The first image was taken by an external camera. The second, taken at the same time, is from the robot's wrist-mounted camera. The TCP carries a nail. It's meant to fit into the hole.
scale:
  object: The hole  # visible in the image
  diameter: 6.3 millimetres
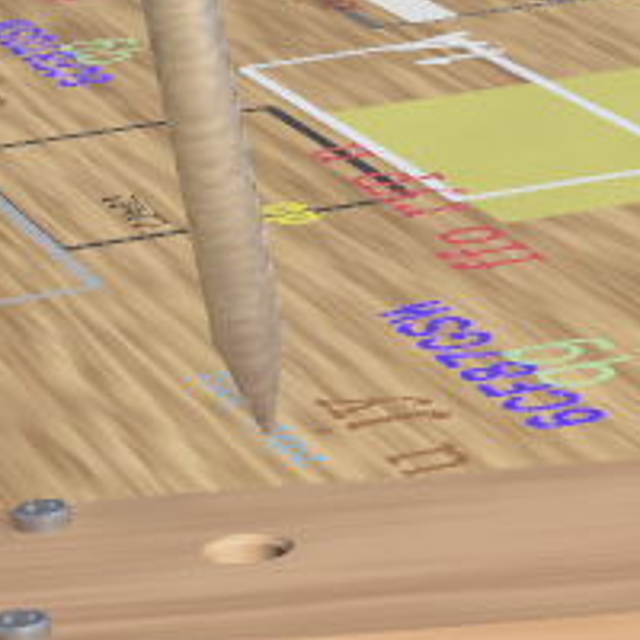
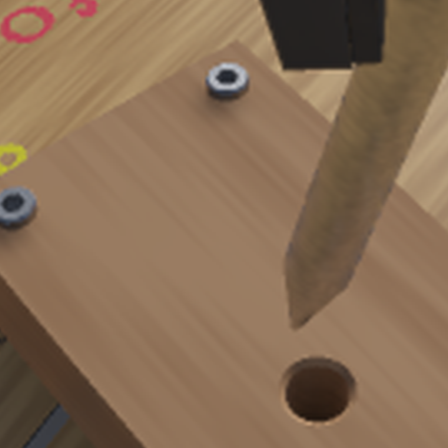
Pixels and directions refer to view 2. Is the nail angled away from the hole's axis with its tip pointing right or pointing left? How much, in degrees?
Left, 11°

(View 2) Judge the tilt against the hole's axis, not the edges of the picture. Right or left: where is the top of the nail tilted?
right

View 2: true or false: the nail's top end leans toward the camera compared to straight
false

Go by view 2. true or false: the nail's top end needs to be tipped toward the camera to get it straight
true

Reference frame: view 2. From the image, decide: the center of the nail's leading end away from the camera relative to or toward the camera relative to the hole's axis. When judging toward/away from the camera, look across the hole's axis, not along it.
Away

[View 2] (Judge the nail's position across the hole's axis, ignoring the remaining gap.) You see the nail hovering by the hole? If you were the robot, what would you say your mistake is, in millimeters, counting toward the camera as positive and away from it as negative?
-1.2 mm

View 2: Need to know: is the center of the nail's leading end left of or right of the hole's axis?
Left

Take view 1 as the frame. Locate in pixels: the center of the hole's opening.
(247, 548)

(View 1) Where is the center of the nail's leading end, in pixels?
(268, 432)

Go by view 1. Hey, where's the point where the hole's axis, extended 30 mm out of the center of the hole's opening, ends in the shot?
(216, 188)

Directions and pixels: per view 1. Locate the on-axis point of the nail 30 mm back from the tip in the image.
(198, 93)

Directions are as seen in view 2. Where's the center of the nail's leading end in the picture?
(295, 326)

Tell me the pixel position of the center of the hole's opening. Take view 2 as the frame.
(317, 390)

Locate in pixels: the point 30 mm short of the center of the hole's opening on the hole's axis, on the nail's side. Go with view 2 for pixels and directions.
(332, 191)

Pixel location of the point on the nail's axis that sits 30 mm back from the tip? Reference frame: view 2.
(390, 91)

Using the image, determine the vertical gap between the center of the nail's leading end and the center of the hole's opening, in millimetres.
9.3 mm

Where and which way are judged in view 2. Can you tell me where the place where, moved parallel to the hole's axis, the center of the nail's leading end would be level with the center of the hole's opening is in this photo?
(293, 378)

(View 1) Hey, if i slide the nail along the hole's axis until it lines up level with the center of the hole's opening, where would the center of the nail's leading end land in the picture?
(278, 542)
